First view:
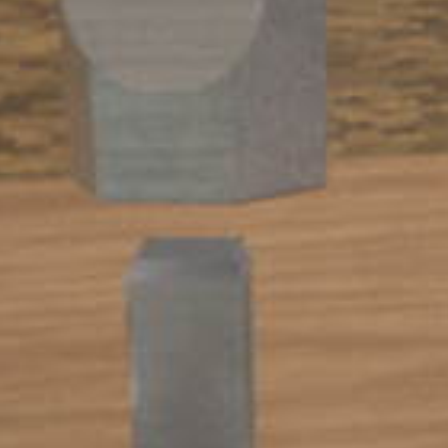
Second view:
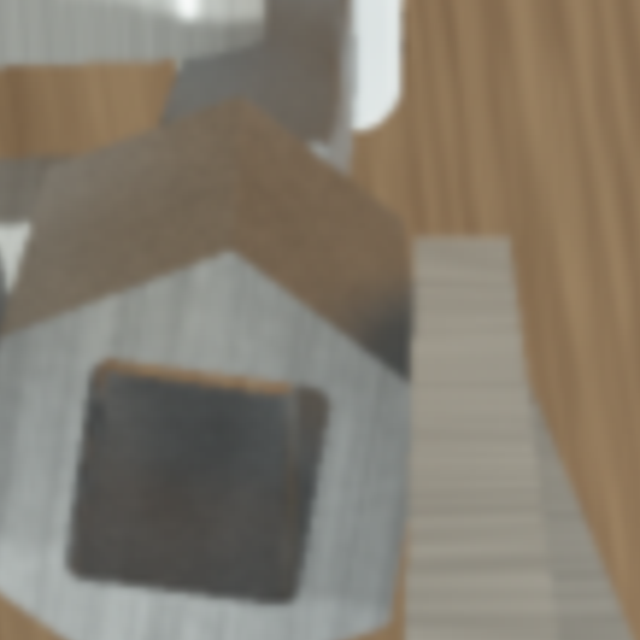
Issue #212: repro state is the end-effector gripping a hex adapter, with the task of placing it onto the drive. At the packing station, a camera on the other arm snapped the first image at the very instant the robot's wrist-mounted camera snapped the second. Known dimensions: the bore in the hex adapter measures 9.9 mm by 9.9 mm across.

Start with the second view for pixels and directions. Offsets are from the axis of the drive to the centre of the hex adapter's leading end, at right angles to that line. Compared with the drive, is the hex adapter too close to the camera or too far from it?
Too far
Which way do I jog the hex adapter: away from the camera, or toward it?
toward
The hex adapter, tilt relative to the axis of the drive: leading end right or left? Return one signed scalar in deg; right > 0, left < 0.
-3
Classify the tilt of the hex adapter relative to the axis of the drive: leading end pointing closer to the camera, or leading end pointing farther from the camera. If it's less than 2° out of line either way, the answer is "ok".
ok
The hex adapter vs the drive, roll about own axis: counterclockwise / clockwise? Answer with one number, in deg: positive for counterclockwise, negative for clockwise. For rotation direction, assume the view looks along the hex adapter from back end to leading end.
-10
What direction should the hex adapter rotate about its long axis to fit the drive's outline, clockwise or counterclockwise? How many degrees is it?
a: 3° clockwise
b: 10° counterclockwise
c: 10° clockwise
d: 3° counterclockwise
b
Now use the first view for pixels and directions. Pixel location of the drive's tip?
(190, 247)
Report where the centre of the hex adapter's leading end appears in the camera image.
(197, 185)
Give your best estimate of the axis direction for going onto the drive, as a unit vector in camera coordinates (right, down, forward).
[0.00, 0.92, 0.39]
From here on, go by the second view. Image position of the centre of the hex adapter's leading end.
(211, 290)
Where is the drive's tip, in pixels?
(240, 240)
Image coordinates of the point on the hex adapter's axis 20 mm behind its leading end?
(199, 440)
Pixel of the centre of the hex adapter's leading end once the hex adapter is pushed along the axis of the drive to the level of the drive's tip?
(219, 256)
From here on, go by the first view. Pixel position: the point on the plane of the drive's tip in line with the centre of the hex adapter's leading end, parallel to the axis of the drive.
(199, 251)
